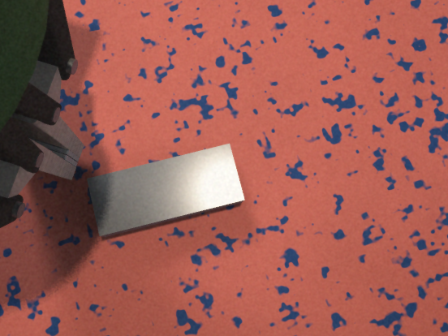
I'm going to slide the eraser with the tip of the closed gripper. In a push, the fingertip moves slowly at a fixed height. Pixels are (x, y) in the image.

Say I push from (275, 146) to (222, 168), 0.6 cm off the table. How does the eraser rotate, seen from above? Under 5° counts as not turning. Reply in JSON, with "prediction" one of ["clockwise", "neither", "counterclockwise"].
{"prediction": "neither"}
